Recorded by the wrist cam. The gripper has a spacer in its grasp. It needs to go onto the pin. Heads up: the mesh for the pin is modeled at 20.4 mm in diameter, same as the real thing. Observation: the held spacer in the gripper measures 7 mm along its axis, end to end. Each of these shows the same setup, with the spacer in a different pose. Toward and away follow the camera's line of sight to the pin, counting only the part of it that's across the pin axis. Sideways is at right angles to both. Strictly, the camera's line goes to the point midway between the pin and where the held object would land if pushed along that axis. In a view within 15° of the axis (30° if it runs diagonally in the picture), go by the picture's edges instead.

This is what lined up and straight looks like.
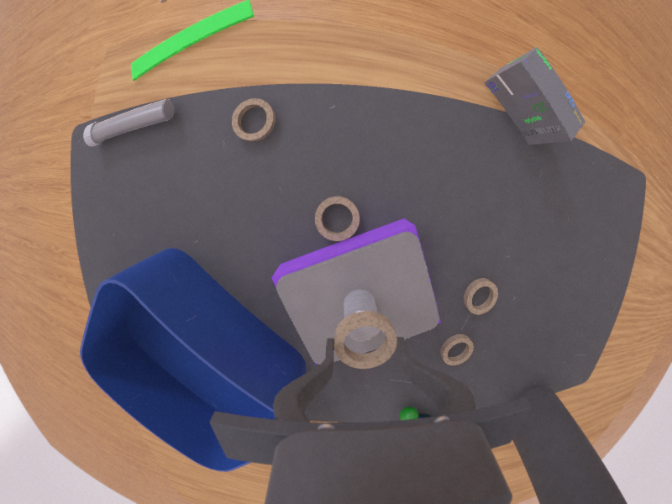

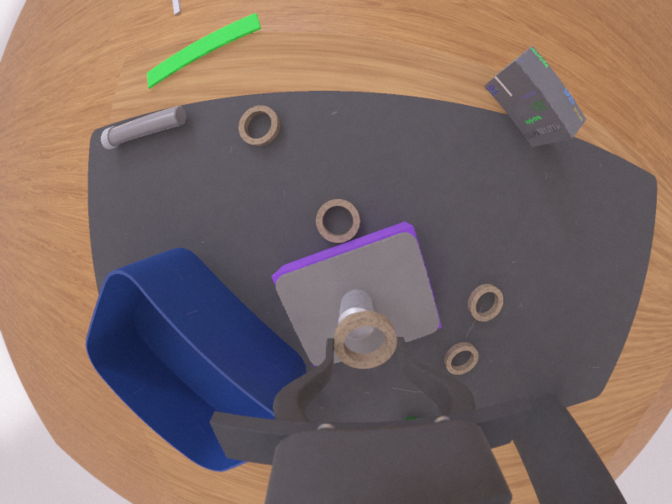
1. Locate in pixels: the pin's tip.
(356, 326)
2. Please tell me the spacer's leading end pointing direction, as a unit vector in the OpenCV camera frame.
[0.01, -0.27, 0.96]
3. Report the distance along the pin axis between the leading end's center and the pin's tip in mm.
7.6 mm

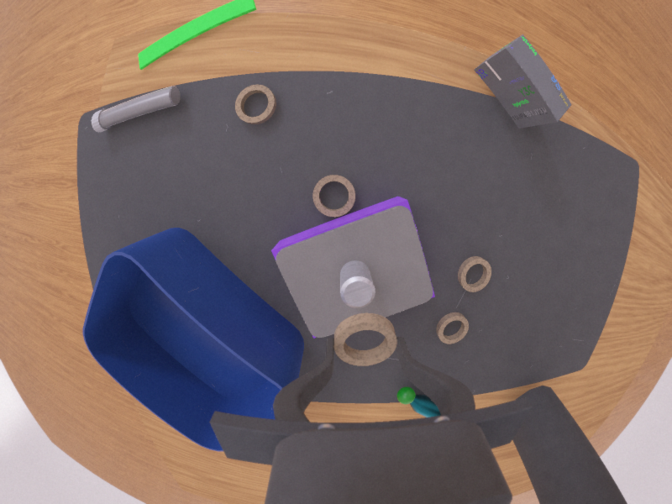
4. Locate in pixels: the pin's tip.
(358, 294)
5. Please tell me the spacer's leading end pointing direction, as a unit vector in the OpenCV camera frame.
[0.01, -0.44, 0.90]
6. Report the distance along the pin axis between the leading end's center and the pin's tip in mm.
22.8 mm

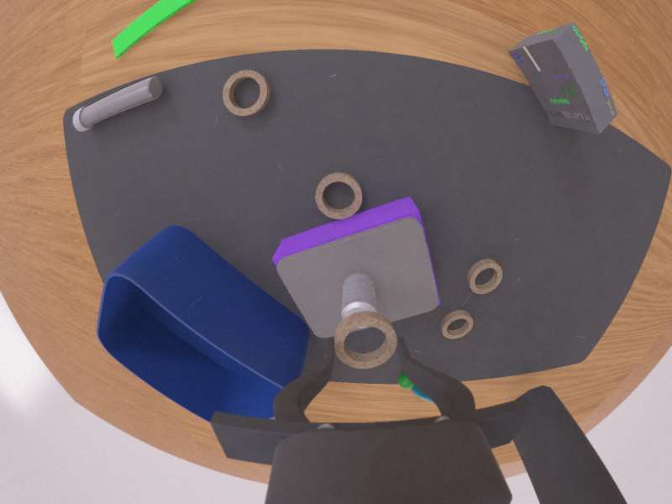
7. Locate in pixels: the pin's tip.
(359, 317)
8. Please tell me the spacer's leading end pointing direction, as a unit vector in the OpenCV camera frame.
[0.01, -0.27, 0.96]
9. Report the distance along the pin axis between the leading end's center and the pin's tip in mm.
15.0 mm

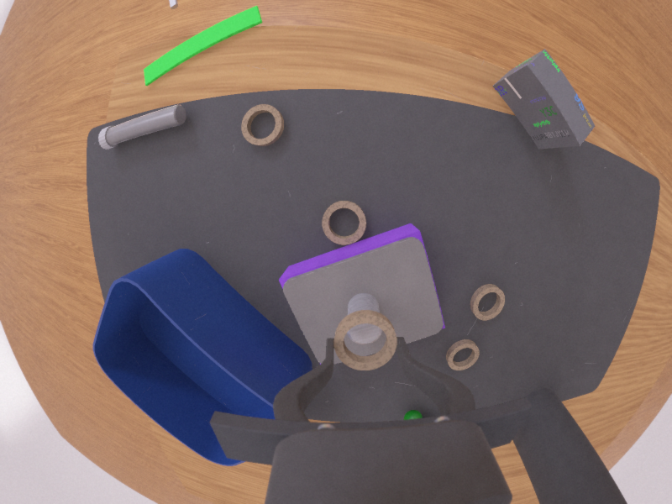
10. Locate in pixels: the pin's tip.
(364, 331)
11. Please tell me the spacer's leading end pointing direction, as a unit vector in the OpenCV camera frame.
[0.08, -0.11, 0.99]
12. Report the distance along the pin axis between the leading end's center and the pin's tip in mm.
10.3 mm

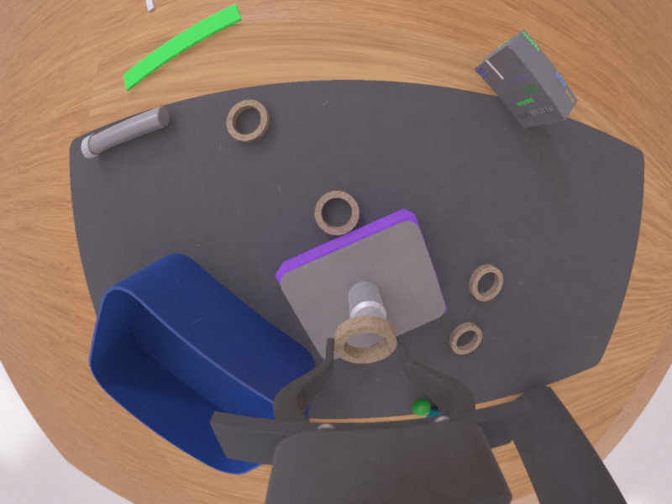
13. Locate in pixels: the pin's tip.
(368, 319)
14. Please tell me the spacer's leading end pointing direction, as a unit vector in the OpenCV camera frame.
[0.00, -0.56, 0.83]
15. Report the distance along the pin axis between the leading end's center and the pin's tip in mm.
10.4 mm

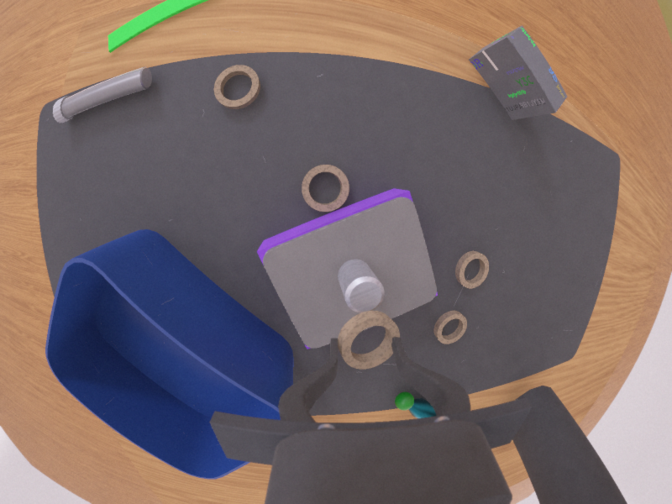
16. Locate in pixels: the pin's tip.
(365, 296)
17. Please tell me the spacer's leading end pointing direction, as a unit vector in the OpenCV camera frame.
[-0.28, -0.26, 0.92]
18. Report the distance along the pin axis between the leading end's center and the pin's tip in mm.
3.2 mm

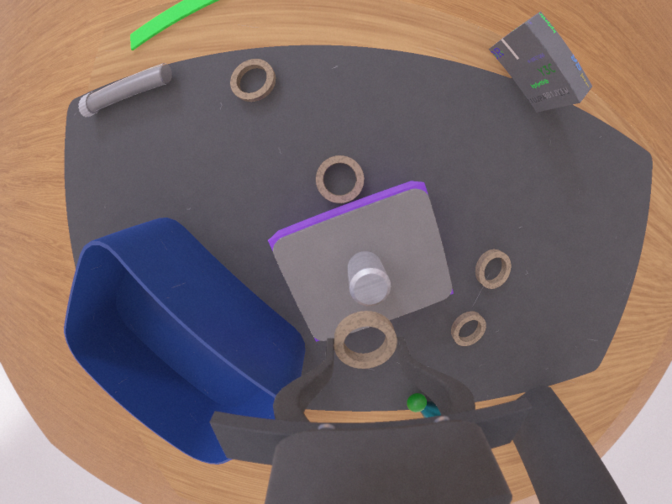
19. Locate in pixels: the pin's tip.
(370, 289)
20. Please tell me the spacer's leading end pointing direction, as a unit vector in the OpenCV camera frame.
[0.01, -0.28, 0.96]
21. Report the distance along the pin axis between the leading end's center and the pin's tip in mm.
0.1 mm
